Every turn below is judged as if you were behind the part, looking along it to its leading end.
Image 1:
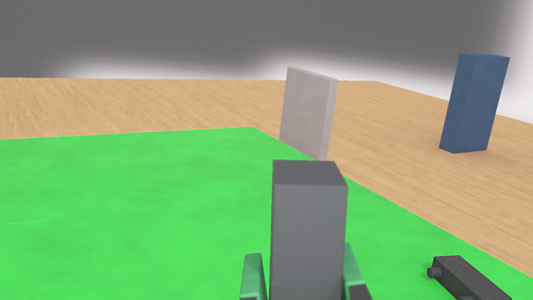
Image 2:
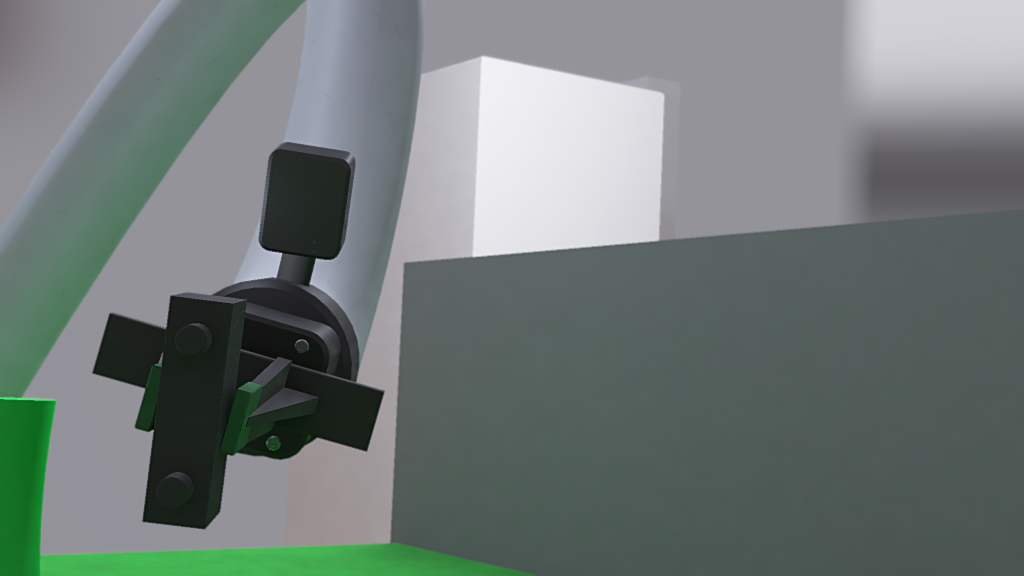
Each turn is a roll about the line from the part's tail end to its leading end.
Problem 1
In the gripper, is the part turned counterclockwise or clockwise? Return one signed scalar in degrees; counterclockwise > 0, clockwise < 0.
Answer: -8.9
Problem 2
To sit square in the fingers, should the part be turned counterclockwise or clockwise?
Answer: counterclockwise
